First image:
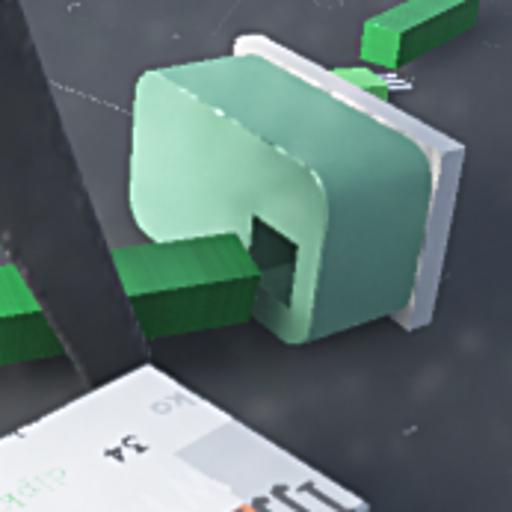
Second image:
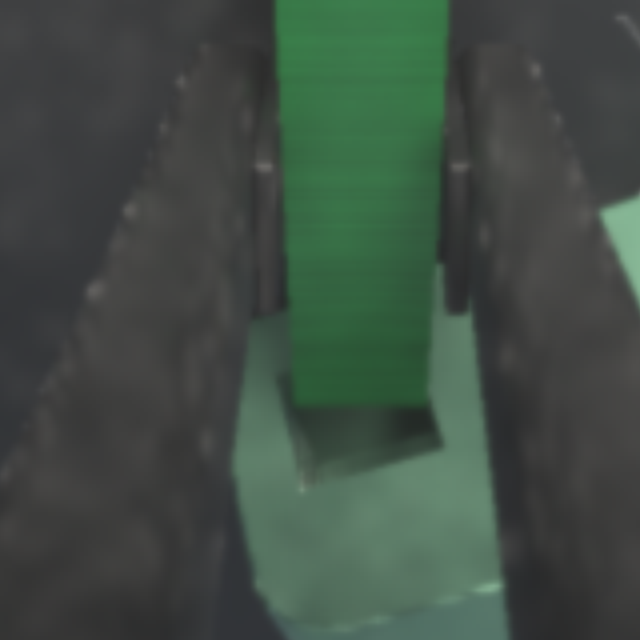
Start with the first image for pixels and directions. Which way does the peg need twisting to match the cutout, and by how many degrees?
Counterclockwise, 13°
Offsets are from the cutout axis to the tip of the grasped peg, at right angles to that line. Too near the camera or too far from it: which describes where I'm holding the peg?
Too far from it.
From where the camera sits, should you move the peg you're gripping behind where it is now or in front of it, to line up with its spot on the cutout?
In front
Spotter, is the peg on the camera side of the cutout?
No
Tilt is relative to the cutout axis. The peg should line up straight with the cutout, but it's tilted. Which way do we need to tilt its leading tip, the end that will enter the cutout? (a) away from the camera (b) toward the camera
a
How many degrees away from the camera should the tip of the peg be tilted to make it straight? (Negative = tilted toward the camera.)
9°
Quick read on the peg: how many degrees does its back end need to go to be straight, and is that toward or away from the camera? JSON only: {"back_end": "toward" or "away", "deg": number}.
{"back_end": "toward", "deg": 9}
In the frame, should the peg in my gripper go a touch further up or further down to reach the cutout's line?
up
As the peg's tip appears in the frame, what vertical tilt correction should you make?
Tip tilted up
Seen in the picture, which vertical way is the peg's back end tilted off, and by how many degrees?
Up, 7°
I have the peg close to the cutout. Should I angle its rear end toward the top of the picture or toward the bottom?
Bottom
